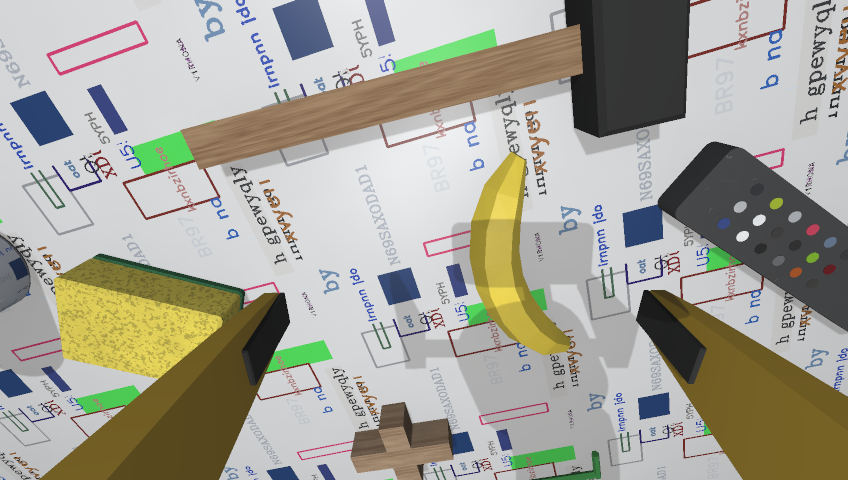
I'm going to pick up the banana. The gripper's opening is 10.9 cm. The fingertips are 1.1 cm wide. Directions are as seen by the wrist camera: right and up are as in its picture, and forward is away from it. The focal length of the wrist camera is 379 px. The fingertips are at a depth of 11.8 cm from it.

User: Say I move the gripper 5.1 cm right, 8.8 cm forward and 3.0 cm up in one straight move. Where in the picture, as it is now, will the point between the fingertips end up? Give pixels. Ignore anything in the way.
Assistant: (540, 221)

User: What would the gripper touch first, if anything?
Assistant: Nothing

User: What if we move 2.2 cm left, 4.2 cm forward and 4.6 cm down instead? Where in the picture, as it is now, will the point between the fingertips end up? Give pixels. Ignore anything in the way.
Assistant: (400, 397)

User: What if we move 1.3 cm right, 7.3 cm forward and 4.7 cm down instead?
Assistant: (473, 374)
